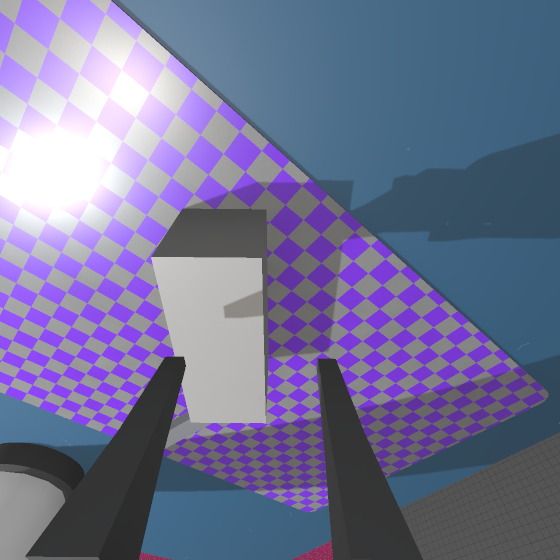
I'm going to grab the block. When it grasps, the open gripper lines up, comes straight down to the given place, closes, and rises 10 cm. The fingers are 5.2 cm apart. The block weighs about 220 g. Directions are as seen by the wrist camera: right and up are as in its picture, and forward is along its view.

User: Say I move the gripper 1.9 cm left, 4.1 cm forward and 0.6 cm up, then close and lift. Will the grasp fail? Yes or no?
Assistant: No
